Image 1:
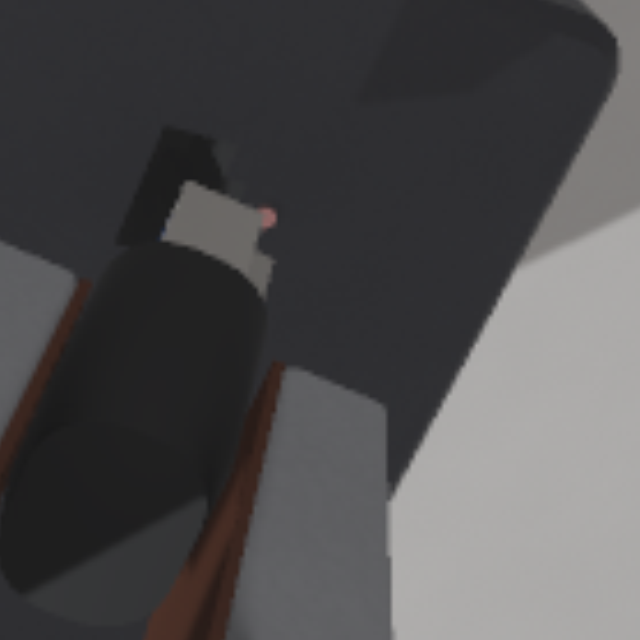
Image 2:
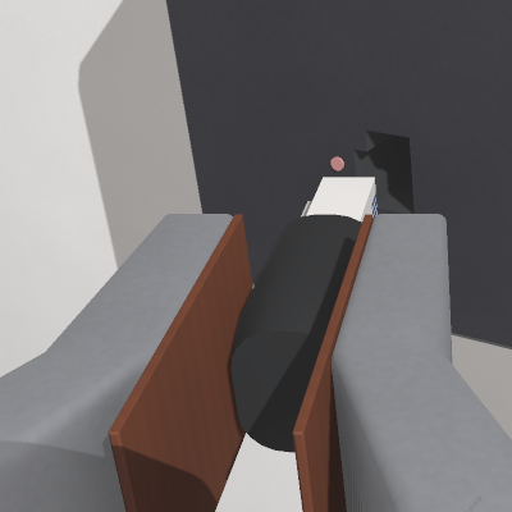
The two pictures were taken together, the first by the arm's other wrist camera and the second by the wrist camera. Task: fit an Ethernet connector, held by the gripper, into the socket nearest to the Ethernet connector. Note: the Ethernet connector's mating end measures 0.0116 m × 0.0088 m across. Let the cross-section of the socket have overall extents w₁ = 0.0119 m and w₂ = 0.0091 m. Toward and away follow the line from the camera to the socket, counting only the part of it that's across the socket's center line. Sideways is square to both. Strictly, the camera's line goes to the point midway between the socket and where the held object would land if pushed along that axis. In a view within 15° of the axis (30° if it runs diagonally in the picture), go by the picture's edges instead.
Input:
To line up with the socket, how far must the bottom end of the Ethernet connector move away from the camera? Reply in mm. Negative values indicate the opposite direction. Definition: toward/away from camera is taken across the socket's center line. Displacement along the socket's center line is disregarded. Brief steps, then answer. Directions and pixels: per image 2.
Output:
Image 2: tip at (352, 217), socket at (390, 173)
Image 1: tip at (198, 256), socket at (176, 194)
Let g be the gap along the axis, d the offset away from image 2's camera, and s the offset downward in image 2
s ≈ 1.5 mm
In image 2 it looks 7.3 mm out along the axis: 0.64 g + 0.77 d - 0.01 s = 7.3
In image 1 it looks -0.3 mm across the axis (right is positive): 1.0 d - 0.01 s = -0.3
Solving: g = 11.8 mm, d = -0.3 mm
Answer: 0.3
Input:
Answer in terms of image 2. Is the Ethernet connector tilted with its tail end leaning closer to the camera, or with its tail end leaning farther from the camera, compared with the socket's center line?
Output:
closer
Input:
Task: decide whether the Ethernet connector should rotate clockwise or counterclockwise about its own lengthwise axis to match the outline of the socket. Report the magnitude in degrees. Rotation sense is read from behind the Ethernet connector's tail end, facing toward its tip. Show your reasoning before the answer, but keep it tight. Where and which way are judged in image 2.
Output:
Across its tip, its midline runs from (318, 217) to (386, 217)
Matched to the socket, that would run from (318, 217) to (386, 217)
So it's rolled about 0°
Answer: 0 degrees
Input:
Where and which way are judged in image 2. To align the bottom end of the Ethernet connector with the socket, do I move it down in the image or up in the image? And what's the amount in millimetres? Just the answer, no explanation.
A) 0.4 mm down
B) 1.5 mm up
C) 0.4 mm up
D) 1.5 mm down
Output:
B
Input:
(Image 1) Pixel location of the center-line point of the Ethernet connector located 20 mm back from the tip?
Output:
(154, 379)
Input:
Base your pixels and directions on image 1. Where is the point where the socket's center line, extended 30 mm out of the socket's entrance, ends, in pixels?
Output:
(266, 404)
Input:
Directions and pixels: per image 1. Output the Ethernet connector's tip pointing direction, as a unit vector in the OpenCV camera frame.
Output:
[0.00, -0.44, 0.90]
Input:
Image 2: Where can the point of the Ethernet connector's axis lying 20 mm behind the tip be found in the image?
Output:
(324, 297)
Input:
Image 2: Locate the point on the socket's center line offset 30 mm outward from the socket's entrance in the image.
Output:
(258, 277)
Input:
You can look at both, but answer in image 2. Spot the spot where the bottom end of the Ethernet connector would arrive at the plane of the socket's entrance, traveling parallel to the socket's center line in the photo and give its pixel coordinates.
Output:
(397, 180)
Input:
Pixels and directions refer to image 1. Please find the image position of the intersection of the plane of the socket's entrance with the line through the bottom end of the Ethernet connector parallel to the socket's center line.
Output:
(167, 182)
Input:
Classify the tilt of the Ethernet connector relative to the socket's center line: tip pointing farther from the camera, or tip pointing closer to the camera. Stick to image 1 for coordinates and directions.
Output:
farther
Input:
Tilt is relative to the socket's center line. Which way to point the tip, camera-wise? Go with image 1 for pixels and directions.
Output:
Toward the camera.
